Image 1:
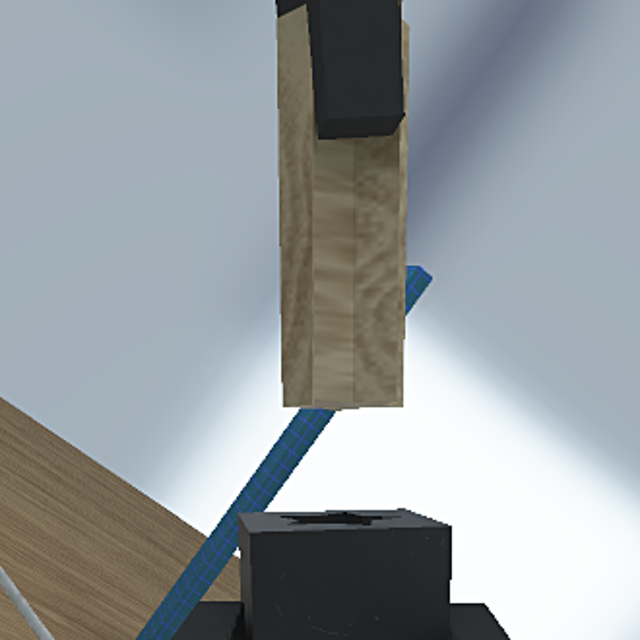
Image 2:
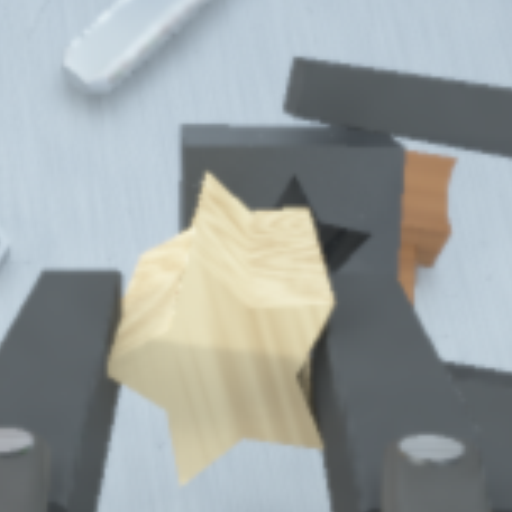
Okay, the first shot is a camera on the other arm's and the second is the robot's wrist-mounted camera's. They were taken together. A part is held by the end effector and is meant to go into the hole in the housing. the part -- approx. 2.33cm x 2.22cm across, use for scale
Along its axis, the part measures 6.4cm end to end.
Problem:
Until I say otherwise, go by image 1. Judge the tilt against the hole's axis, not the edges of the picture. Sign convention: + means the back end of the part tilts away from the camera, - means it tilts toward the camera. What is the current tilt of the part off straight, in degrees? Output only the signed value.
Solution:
+4

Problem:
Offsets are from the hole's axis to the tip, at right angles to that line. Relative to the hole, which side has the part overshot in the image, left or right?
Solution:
Right

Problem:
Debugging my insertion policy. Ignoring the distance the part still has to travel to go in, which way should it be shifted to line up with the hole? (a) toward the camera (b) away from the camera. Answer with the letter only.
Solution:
a
